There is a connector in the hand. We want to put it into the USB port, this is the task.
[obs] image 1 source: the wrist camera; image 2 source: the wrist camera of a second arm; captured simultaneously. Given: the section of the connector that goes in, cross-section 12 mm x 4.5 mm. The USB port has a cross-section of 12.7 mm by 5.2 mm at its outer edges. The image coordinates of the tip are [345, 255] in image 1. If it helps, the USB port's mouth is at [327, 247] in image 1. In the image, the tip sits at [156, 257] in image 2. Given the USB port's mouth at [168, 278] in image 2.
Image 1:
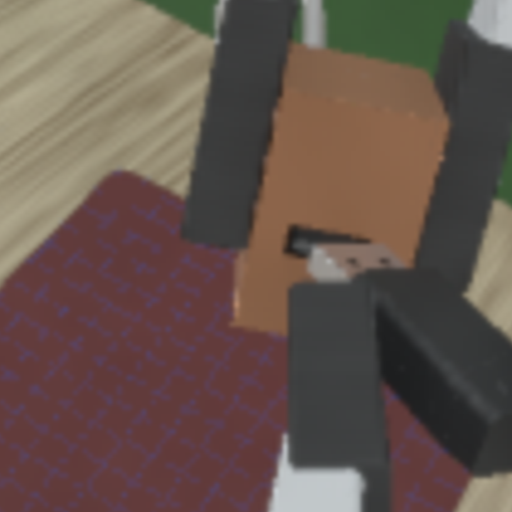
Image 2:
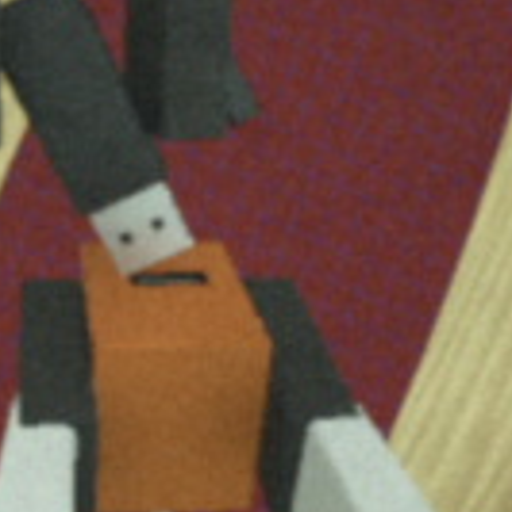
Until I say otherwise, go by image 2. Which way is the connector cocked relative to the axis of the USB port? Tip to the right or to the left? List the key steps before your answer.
Tip at [156, 257]
30 mm back along its center line: [69, 85]
If it were straight, that would be at [164, 66]
The difference has a component of 94.2 px to the left
At about 6.91 px/mm, that's 94.2 / 6.91 = 13.6 mm
Its back end leans asin(13.6 / 30) = 27° that way, so its tip points to the right
Final answer: Right
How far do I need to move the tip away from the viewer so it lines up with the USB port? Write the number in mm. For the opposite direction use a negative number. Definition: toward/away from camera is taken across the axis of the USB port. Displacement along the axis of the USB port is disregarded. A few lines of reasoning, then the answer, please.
Image 2: tip at [156, 257], USB port at [168, 278]
Image 1: tip at [345, 255], USB port at [327, 247]
Let g be the gap along the axis, d the offset away from image 2's camera, and s the offset to the right in image 2
s ≈ -2.1 mm
In image 2 it looks 3.2 mm out along the axis: 0.91 g + 0.41 d = 3.2
In image 1 it looks 1.5 mm out along the axis: 0.41 g + 0.82 d - 0.4 s = 1.5
Solving: g = 4.1 mm, d = -1.2 mm
Final answer: 1.2
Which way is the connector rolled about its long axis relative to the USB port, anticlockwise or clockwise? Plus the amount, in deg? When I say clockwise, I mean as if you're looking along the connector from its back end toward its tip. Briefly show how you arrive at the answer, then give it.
Across its tip, its midline runs from [121, 273] to [191, 241]
Matched to the USB port, that would run from [121, 273] to [191, 240]
So it's rolled about 2° clockwise
Final answer: Clockwise, 2 deg
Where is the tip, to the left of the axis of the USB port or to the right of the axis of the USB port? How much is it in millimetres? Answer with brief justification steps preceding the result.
Tip at [156, 257], USB port at [168, 278]
Gap along the axis ≈ 4.1 mm
Pushed straight in, it lands at [155, 281]
Its miss has a component of 13.6 px to the left
Scale that way ≈ 6.37 px/mm
Offset = 13.6 / 6.37 = 2.1 mm
Final answer: Left, 2.1 mm
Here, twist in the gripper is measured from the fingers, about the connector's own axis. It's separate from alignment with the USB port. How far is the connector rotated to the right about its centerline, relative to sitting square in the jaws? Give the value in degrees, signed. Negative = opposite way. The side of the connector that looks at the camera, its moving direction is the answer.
-17
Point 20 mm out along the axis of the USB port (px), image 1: [333, 308]
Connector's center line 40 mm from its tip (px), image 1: [501, 417]
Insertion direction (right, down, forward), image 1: [-0.04, -0.43, 0.90]
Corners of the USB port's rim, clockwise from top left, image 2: [127, 272], [205, 271], [211, 285], [130, 285]
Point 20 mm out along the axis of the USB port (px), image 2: [175, 157]
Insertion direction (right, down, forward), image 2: [0.00, 0.92, 0.39]
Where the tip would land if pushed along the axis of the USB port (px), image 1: [344, 244]
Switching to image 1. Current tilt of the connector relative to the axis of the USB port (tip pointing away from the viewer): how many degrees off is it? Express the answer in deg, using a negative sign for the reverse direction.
-12
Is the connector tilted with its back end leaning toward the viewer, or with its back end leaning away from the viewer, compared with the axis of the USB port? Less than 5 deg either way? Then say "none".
Away
